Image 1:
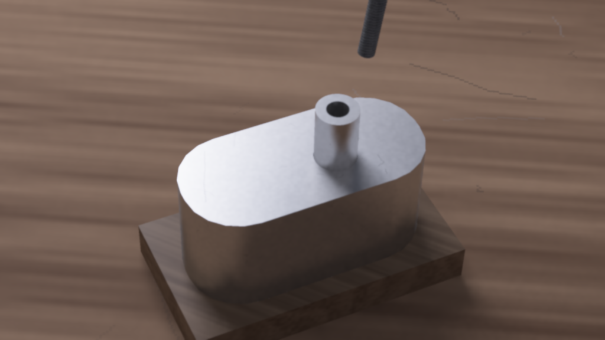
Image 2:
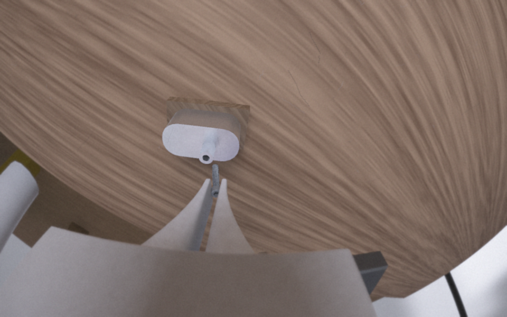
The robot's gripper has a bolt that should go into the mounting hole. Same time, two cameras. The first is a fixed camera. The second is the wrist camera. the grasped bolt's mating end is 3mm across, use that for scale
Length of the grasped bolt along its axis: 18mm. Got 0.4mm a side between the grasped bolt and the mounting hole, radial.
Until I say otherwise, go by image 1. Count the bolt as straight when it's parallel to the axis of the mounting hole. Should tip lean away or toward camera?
away
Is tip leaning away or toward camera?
toward
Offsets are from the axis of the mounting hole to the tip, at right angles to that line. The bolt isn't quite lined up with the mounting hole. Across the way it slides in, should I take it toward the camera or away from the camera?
toward
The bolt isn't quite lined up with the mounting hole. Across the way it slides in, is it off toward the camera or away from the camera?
away
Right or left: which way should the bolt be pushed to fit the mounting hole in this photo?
It should be pushed to the left.
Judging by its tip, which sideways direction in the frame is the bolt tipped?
Left
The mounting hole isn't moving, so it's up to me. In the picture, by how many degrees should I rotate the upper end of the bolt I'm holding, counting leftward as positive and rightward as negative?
7°
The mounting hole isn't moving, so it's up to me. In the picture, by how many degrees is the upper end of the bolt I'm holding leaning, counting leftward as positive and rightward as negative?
-7°
